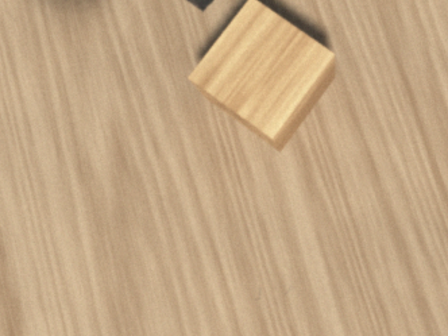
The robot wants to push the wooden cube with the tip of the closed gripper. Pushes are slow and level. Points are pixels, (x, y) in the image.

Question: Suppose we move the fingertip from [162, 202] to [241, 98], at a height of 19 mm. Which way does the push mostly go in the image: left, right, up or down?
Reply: up

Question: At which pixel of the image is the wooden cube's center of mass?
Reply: [266, 77]

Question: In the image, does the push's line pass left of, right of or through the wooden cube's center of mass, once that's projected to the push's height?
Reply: Through it

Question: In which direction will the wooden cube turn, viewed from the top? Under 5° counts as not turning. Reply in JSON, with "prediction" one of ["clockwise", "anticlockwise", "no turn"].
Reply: {"prediction": "no turn"}
